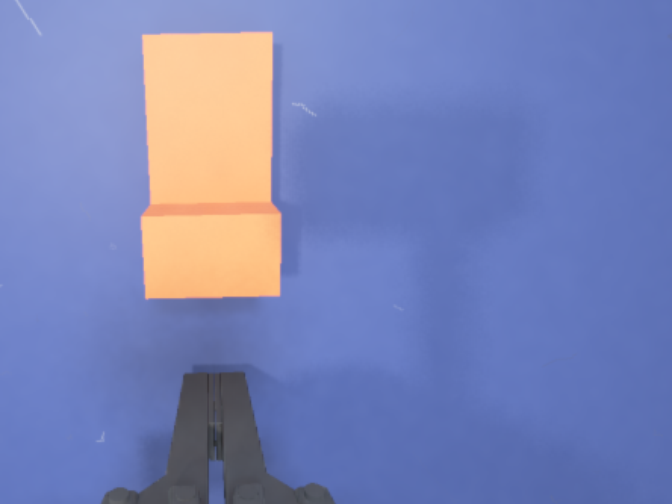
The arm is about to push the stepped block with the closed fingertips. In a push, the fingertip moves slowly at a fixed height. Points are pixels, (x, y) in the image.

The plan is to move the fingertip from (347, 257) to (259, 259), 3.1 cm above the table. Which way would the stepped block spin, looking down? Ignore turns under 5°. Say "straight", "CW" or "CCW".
CW
